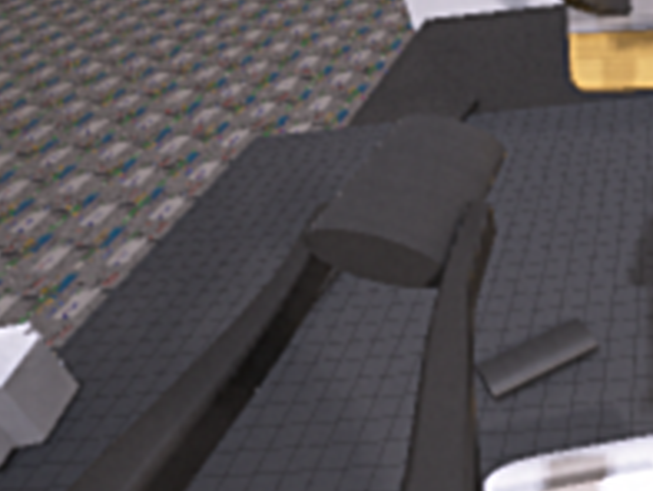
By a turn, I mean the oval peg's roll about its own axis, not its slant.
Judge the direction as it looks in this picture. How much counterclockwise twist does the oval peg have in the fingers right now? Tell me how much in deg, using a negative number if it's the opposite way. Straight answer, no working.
-19
